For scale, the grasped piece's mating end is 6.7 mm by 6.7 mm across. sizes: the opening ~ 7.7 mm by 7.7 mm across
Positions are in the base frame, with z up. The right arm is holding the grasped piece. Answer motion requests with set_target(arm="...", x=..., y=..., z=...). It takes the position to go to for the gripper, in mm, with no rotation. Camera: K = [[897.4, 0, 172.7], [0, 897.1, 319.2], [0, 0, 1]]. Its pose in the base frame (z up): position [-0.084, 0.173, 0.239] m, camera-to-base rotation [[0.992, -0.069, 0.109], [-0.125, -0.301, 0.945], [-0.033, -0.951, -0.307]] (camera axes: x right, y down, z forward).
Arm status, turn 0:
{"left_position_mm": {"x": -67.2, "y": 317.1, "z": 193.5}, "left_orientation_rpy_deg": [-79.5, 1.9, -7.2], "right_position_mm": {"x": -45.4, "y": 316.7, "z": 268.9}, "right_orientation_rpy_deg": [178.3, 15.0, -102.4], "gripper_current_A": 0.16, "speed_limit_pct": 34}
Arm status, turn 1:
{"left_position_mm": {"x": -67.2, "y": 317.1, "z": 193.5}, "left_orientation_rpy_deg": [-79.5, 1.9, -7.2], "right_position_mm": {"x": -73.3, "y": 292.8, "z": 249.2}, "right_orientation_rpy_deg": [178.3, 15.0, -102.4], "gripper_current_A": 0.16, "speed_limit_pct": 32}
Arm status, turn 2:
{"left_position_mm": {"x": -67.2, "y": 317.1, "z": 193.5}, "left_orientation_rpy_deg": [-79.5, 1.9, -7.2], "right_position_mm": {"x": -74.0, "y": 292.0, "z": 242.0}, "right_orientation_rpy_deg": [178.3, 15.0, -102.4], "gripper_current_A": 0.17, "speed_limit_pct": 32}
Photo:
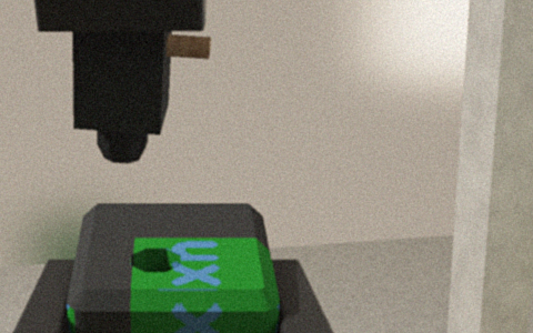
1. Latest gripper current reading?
0.17 A
